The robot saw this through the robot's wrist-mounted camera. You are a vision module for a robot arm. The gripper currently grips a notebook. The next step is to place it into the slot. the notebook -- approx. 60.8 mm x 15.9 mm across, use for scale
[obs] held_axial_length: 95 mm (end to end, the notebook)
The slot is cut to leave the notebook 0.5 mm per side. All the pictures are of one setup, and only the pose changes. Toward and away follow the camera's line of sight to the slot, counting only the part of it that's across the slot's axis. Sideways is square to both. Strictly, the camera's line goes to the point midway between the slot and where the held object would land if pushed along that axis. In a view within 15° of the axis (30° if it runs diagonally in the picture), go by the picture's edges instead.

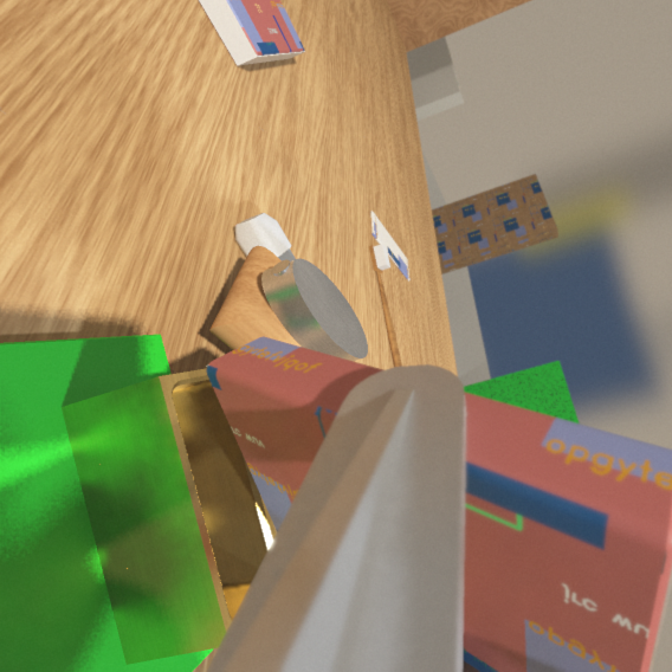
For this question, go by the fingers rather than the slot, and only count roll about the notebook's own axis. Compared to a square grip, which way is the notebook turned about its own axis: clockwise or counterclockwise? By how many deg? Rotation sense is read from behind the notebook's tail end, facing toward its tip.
0.0 degrees

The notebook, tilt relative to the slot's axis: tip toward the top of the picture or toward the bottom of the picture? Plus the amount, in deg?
27.3 degrees up
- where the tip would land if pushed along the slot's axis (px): (221, 458)

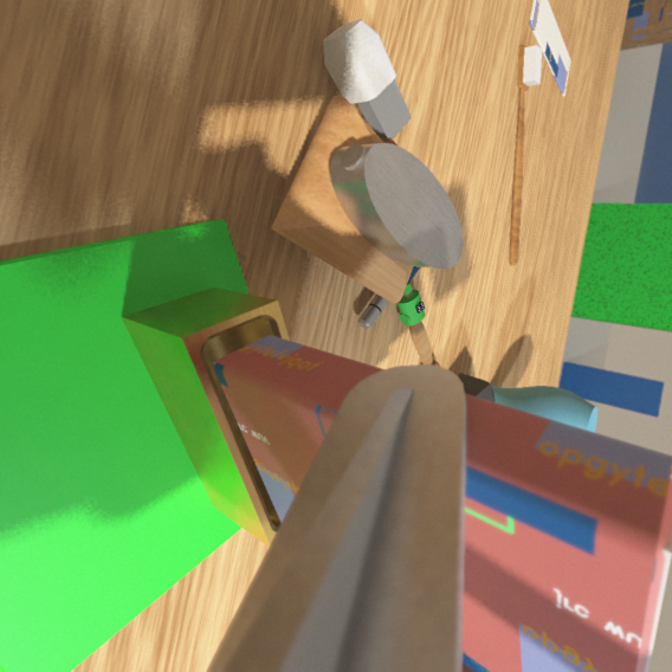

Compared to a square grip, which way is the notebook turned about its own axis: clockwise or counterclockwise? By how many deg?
0.0 degrees

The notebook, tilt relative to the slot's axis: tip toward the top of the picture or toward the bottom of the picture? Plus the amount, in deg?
1.1 degrees up
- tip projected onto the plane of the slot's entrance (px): (276, 440)

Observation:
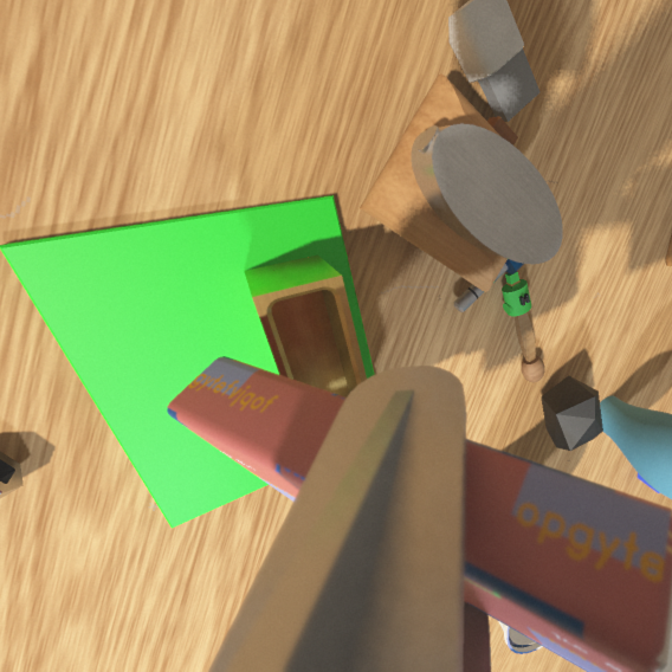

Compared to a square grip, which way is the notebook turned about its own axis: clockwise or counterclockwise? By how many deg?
20.4 degrees counterclockwise

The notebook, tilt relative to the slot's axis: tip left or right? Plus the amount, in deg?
28.4 degrees left
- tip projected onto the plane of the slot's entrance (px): (268, 426)

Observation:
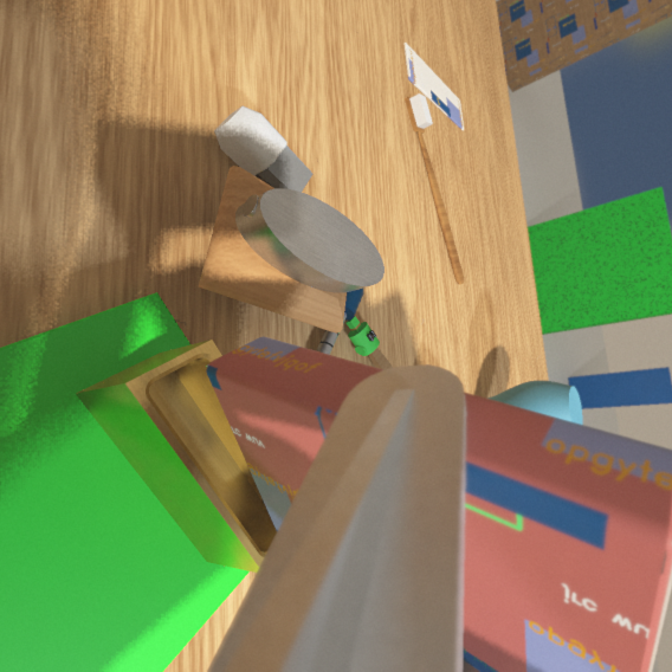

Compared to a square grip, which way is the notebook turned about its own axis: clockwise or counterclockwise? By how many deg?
0.0 degrees

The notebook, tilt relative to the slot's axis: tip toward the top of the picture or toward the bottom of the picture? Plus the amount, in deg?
17.8 degrees up
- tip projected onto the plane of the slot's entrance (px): (230, 446)

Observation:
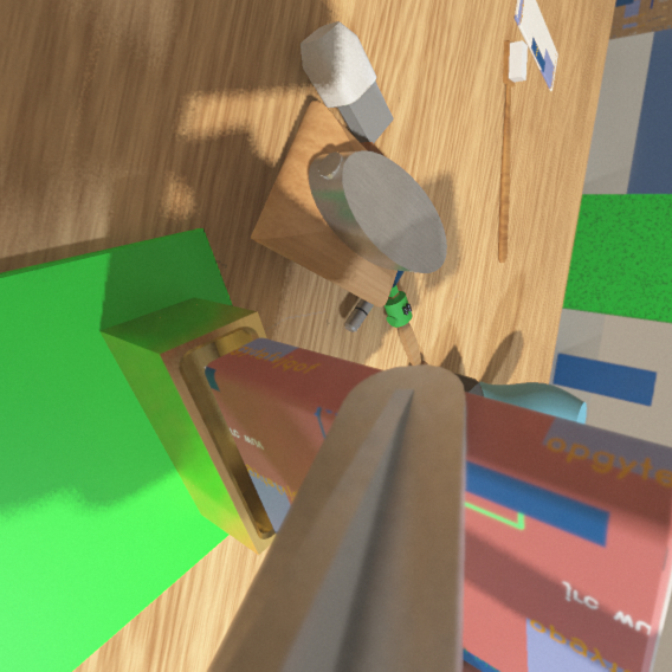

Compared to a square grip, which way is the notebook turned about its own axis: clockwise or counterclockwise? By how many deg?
0.0 degrees

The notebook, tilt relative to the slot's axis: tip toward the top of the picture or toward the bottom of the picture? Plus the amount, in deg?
0.3 degrees down
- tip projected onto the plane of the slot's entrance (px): (258, 439)

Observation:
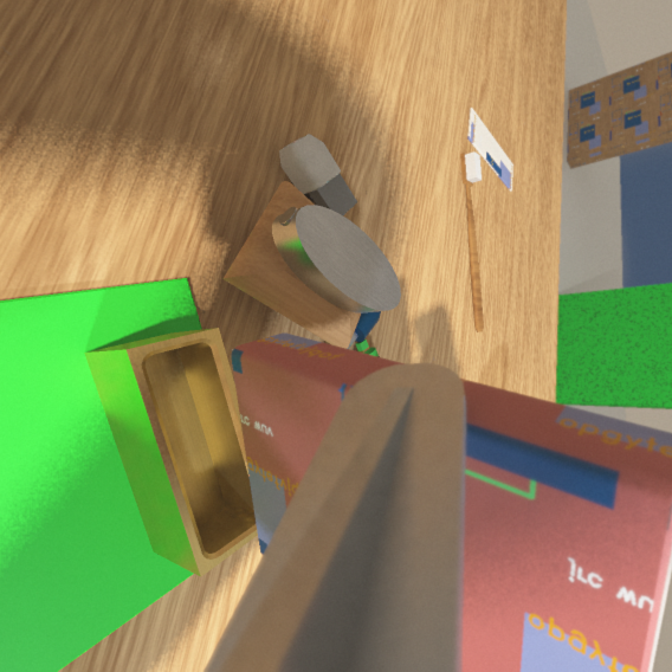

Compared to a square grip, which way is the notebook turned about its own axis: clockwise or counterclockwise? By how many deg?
11.8 degrees clockwise

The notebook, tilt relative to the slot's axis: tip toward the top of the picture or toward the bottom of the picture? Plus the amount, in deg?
10.6 degrees up
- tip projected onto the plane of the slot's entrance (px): (220, 436)

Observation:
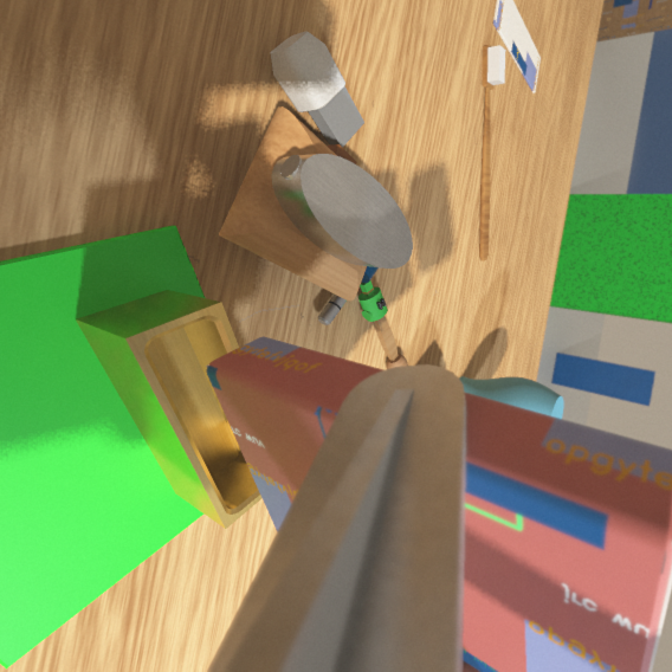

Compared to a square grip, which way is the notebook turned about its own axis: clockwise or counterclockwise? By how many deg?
0.0 degrees

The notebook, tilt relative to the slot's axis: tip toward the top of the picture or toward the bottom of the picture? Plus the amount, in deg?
0.0 degrees
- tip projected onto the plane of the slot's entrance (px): (223, 421)

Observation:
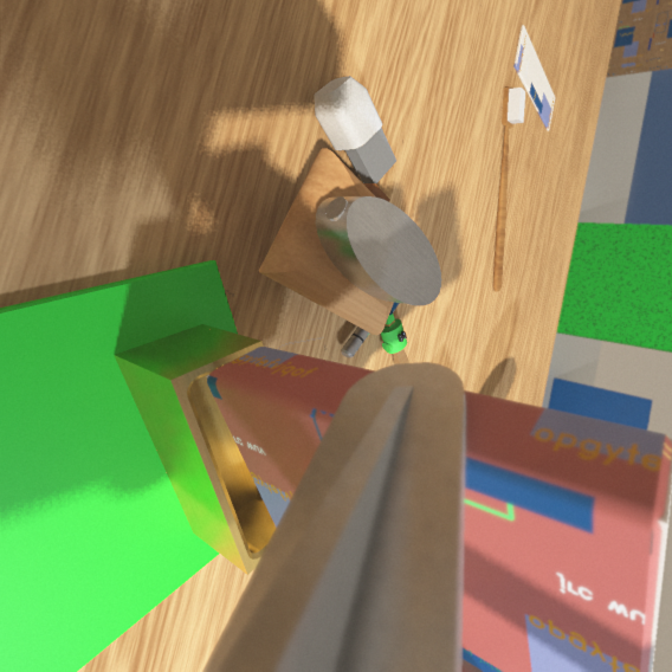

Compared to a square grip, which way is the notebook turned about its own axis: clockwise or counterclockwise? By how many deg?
0.0 degrees

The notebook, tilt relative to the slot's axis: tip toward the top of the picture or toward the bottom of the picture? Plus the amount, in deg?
1.7 degrees down
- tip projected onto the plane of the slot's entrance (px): (250, 441)
